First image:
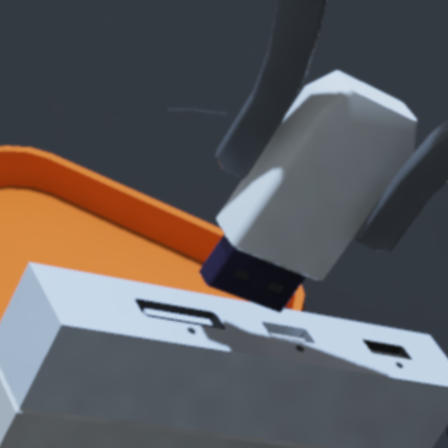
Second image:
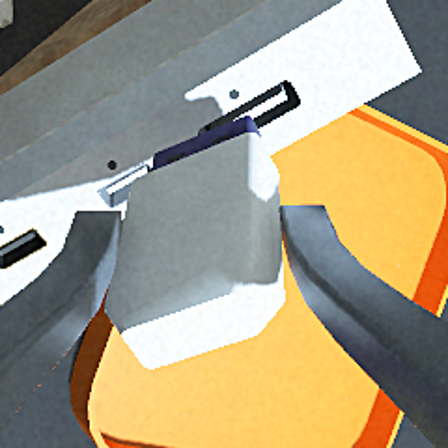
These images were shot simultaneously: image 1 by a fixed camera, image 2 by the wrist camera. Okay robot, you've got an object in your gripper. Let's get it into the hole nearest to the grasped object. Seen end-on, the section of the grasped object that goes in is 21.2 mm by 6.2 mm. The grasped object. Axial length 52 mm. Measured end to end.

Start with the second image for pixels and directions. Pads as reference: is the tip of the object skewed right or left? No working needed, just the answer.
right

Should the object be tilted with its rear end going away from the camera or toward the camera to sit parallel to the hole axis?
toward

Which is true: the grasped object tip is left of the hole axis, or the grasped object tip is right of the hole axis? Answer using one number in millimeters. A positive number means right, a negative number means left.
-9.3

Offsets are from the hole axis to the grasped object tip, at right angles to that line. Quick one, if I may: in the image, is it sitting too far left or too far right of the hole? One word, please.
left

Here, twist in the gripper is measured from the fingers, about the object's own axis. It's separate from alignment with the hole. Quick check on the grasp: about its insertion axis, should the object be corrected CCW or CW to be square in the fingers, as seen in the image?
CW

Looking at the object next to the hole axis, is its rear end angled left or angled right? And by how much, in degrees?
6° left

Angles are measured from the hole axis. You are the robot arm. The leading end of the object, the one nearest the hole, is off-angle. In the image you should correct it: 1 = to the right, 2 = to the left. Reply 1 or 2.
2

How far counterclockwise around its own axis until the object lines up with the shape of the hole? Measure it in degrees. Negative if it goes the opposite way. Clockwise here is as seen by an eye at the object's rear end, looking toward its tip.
4
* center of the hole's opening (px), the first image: (180,314)
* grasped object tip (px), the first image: (240,292)
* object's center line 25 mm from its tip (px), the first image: (304,200)
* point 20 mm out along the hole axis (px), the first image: (221,239)
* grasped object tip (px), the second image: (206,146)
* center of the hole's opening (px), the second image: (249,117)
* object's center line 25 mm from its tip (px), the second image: (200,222)
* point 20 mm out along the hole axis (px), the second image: (260,163)
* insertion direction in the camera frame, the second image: [-0.04, -0.51, 0.86]
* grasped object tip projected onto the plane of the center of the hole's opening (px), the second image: (204,123)
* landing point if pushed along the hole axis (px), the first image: (218,330)
